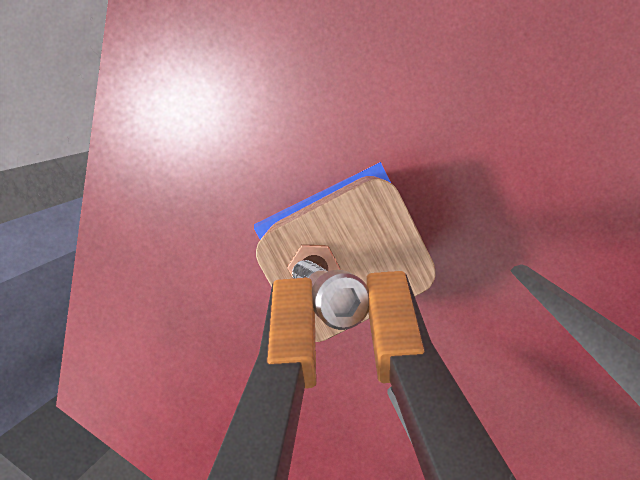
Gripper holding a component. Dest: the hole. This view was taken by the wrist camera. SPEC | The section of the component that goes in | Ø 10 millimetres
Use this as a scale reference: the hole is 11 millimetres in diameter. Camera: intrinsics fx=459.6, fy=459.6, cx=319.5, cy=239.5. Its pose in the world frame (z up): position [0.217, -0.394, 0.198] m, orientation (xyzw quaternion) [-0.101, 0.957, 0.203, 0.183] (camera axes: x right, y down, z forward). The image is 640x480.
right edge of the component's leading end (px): [316, 272]
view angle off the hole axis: 14 degrees
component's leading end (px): [304, 272]

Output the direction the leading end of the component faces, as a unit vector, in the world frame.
[0.54, 0.37, -0.76]

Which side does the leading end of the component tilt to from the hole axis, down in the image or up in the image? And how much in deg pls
5 degrees down
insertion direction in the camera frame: [0.02, -0.18, 0.98]
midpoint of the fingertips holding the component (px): [339, 290]
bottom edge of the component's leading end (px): [304, 285]
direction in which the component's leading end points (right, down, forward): [-0.24, -0.08, 0.97]

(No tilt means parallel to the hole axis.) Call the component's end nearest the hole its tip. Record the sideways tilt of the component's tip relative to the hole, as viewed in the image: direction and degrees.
Left, 15°

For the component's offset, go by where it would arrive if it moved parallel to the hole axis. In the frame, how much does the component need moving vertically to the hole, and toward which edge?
1.1 mm, toward the top edge

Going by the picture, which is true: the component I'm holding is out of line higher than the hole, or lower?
lower

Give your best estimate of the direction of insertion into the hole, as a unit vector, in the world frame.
[0.33, 0.26, -0.91]
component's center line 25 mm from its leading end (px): [320, 284]
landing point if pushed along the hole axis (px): [304, 271]
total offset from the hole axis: 3.7 mm
